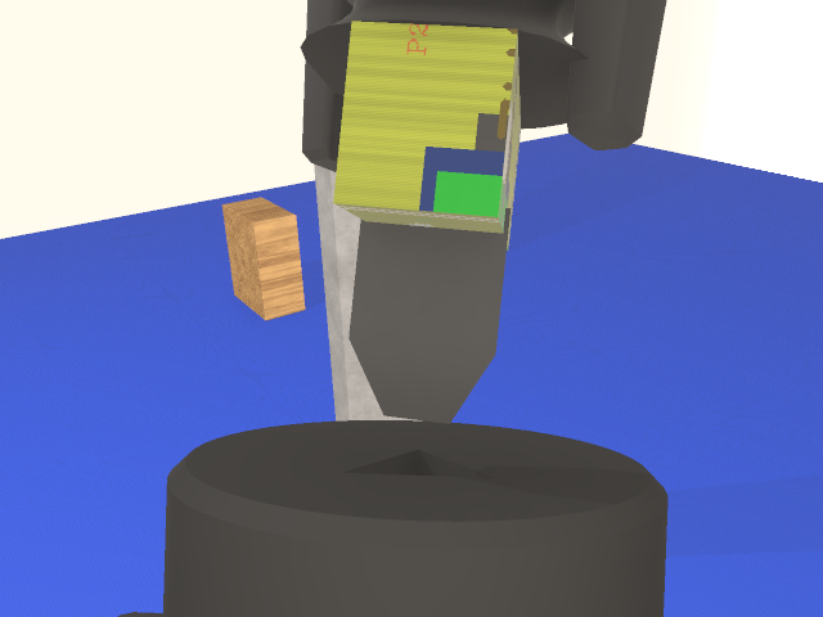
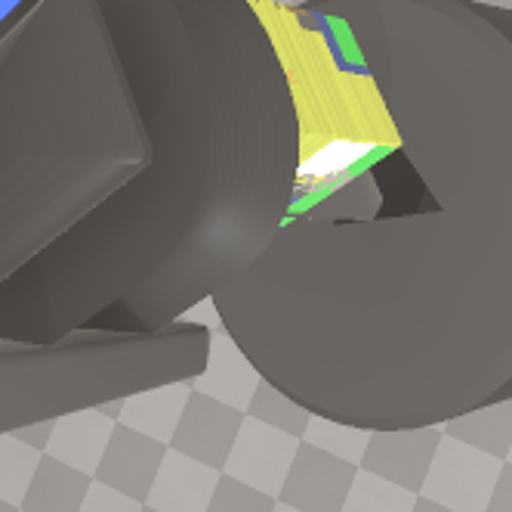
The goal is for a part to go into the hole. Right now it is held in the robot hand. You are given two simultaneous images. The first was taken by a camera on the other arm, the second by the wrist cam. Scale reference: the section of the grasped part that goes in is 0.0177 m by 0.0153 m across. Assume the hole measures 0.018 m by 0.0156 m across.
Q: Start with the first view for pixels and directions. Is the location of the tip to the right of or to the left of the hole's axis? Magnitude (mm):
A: left, 0.1 mm
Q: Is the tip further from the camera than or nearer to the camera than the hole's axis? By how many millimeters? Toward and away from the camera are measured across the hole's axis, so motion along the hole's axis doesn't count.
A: 0.0 mm
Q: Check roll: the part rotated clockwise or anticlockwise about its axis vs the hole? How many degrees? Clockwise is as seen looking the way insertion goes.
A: clockwise, 8°
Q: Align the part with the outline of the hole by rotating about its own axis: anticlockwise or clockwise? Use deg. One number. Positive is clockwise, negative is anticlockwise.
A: -8
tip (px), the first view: [419, 417]
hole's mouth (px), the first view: [418, 465]
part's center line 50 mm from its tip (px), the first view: [460, 18]
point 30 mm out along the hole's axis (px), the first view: [426, 226]
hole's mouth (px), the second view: [381, 181]
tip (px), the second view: [358, 181]
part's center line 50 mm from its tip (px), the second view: [81, 160]
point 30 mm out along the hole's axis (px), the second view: [251, 182]
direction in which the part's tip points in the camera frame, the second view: [0.64, 0.06, 0.76]
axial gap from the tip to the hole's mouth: 6.1 mm
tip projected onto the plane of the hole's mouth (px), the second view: [382, 181]
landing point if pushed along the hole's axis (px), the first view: [417, 465]
